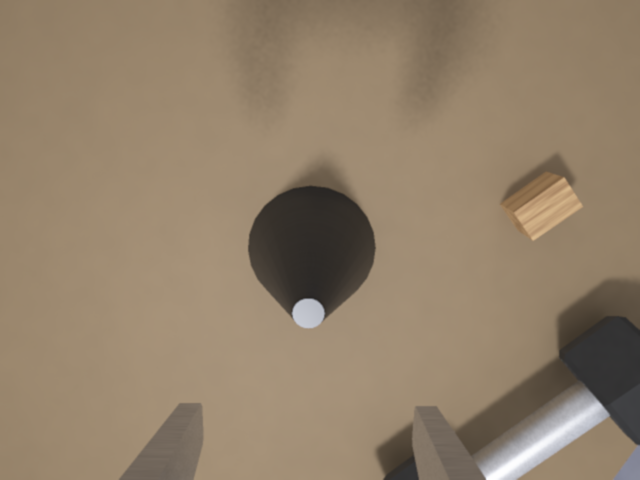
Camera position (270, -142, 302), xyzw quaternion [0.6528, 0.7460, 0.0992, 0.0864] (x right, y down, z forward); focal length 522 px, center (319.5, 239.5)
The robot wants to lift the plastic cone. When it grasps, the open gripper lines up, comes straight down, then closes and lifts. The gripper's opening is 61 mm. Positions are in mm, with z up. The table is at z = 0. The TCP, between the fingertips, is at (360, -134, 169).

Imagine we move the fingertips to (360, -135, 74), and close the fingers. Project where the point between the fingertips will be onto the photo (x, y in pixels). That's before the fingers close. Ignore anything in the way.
(308, 300)

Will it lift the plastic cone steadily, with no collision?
Yes.
